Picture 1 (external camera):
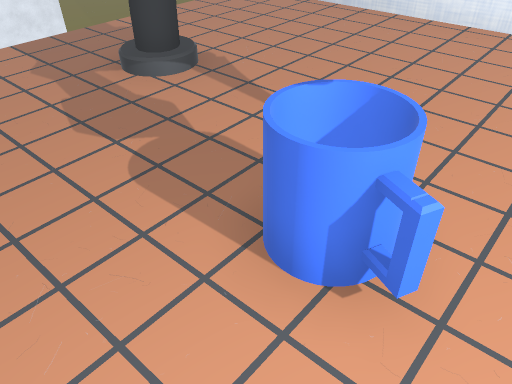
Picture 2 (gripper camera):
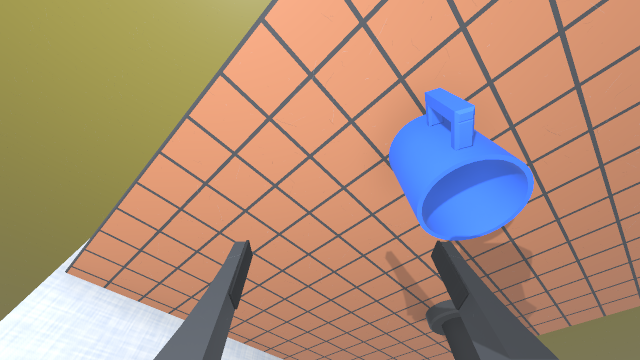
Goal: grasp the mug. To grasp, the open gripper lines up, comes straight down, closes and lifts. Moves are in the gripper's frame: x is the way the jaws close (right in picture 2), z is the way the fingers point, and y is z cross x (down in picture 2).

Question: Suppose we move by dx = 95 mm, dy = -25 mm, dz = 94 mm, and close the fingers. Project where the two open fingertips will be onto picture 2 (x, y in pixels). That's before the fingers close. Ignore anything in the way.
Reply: (411, 118) and (522, 118)

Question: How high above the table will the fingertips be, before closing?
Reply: 52 mm

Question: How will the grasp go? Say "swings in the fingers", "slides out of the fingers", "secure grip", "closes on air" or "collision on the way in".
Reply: secure grip

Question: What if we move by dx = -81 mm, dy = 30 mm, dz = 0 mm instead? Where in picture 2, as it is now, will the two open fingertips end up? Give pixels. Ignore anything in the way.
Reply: (100, 286) and (257, 287)

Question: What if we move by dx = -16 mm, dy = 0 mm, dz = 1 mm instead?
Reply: (215, 246) and (396, 246)

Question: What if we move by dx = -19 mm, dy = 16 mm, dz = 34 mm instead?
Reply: (237, 220) and (370, 220)

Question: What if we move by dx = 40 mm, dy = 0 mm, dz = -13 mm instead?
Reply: (346, 273) and (549, 274)

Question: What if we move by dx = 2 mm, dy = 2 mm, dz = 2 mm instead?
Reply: (256, 247) and (434, 248)

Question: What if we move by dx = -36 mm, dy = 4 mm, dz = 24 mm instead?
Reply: (194, 216) and (344, 217)

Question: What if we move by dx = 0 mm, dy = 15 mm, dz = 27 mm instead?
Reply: (267, 228) and (406, 228)

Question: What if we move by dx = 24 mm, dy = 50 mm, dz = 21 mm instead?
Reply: (309, 275) and (436, 275)
